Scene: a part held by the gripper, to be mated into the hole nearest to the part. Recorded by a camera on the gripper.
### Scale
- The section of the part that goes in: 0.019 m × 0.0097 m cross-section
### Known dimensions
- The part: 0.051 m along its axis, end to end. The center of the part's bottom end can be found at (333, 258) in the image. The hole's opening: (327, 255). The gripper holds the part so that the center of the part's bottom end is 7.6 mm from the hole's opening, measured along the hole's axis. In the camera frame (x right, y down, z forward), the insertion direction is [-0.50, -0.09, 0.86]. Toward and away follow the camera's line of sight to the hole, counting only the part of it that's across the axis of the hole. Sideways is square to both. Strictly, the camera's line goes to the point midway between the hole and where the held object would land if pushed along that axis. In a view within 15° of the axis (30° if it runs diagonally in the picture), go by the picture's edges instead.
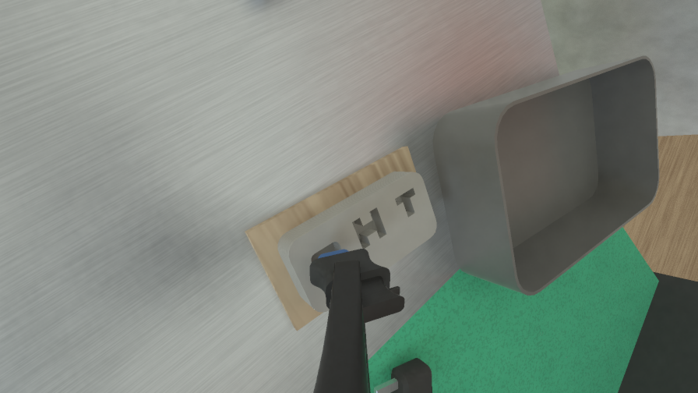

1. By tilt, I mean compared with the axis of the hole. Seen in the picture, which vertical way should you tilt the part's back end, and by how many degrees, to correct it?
Up, 11.1°
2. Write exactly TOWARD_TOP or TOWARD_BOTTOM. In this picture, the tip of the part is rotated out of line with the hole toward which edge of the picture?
TOWARD_TOP
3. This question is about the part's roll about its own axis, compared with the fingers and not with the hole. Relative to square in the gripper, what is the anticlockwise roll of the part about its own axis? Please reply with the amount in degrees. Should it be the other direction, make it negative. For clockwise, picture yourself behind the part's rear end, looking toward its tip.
-5.6
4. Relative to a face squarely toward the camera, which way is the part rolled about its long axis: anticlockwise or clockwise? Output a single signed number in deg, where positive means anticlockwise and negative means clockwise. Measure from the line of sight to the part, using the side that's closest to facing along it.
-34.8
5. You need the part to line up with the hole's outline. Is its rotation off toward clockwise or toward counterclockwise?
It's off toward clockwise.
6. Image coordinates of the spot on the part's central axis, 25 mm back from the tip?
(352, 280)
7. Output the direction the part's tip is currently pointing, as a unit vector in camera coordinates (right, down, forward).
[-0.42, -0.27, 0.86]
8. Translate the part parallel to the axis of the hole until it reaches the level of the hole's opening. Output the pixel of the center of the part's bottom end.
(327, 255)
